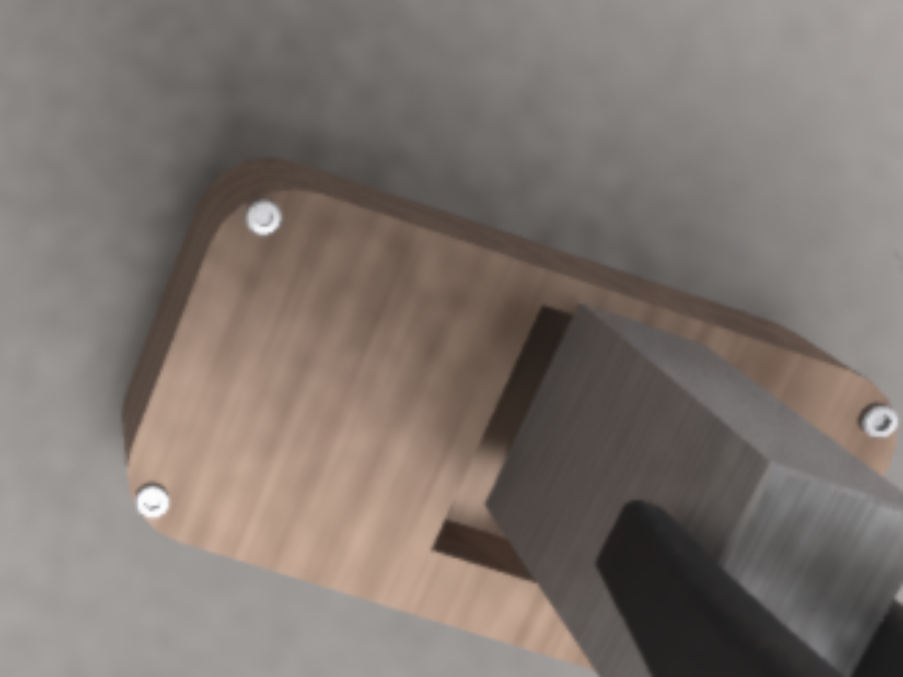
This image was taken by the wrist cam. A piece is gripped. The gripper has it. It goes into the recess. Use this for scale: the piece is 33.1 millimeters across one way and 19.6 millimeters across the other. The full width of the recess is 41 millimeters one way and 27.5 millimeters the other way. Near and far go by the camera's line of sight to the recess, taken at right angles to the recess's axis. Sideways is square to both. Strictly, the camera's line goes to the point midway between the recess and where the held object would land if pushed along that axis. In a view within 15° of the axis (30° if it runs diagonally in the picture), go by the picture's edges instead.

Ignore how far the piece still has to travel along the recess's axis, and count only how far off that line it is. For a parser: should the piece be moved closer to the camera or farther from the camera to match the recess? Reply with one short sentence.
It should be moved farther from the camera.

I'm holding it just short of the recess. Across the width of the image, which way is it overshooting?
To the right.

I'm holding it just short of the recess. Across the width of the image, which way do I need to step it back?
To the left.

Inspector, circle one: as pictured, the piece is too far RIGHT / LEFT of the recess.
Right
